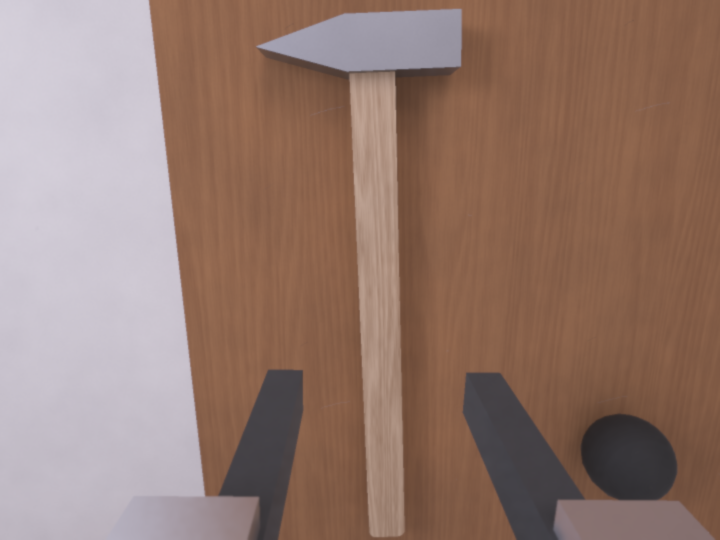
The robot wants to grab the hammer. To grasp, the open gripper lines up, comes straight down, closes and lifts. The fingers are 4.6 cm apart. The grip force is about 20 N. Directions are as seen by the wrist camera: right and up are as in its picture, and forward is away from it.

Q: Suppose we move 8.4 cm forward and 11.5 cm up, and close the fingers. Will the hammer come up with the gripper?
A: Yes.

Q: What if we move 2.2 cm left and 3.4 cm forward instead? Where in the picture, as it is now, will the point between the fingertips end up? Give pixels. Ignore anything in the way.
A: (318, 365)

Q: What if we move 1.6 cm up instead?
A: (383, 332)
